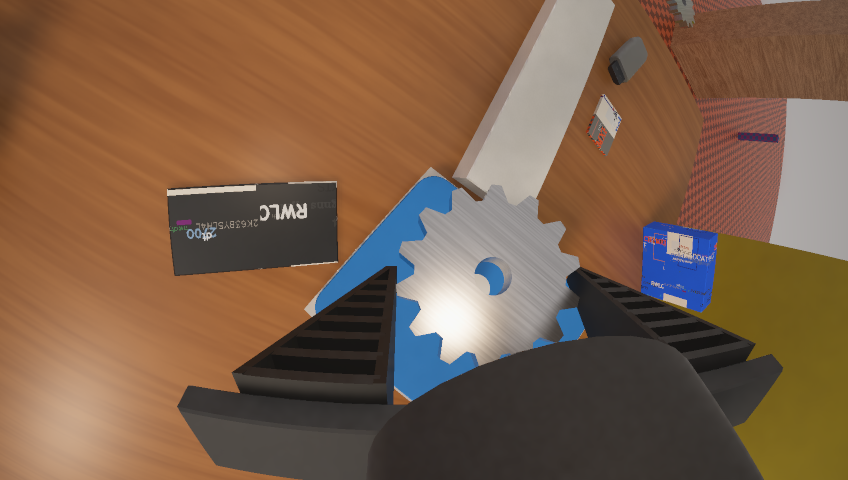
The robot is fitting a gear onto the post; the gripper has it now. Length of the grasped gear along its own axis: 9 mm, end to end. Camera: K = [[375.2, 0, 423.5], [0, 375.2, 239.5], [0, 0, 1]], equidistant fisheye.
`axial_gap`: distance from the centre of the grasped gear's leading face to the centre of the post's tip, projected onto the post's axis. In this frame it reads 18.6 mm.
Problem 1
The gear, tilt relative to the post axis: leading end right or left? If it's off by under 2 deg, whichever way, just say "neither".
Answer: neither
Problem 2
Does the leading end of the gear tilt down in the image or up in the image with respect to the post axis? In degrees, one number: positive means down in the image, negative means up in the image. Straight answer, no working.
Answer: 0.0
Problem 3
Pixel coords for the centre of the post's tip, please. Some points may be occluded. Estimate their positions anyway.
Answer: (475, 288)
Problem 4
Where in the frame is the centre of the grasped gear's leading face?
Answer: (486, 279)
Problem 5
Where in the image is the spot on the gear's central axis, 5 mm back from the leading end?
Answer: (490, 277)
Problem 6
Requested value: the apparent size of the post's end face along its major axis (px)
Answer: 29
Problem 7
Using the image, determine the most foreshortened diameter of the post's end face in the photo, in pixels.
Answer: 28
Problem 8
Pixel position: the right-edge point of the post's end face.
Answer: (490, 288)
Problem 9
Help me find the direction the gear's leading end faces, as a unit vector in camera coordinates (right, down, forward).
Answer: [-0.04, 0.21, 0.98]
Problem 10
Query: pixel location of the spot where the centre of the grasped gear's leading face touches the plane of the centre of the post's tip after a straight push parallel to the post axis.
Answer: (475, 285)
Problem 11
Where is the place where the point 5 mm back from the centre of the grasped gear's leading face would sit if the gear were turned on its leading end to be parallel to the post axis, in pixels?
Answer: (490, 277)
